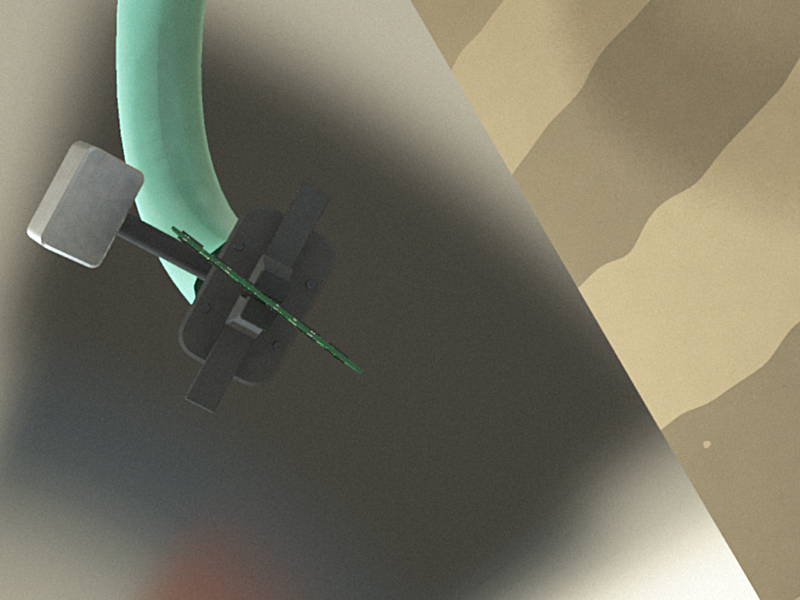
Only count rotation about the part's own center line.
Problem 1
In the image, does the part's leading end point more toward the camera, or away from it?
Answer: Toward
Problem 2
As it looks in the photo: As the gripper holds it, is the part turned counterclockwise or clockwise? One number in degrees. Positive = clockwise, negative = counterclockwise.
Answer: 9
